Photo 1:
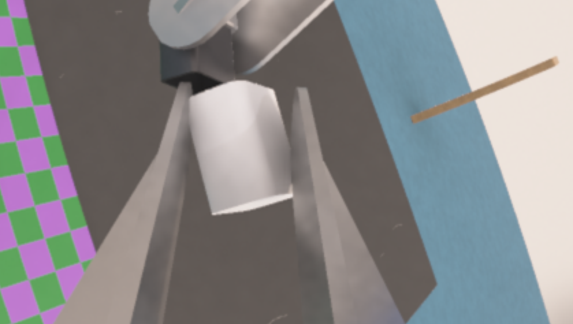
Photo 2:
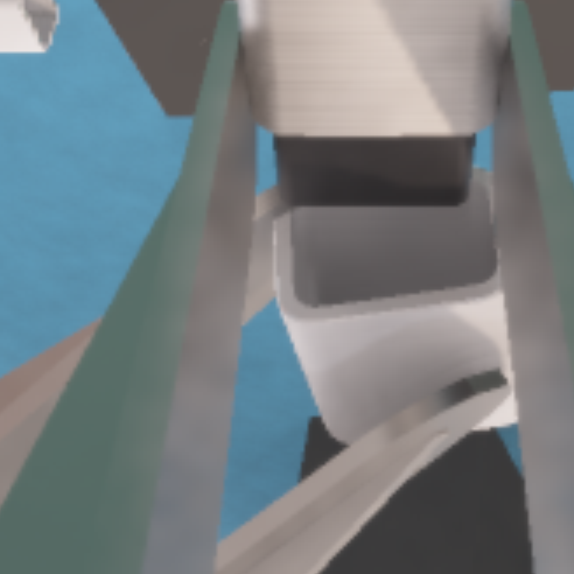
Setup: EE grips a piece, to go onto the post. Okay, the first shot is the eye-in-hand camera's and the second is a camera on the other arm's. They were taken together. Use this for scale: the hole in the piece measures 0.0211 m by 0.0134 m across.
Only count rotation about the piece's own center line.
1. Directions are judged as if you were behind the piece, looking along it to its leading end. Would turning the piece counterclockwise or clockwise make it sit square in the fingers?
clockwise
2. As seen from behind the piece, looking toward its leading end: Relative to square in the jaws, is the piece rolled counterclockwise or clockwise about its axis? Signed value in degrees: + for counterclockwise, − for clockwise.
26.0
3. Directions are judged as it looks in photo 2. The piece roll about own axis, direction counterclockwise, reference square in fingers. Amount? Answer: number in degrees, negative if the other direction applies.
-26.0
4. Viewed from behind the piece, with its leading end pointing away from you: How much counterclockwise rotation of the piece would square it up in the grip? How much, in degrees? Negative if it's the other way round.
-26.0
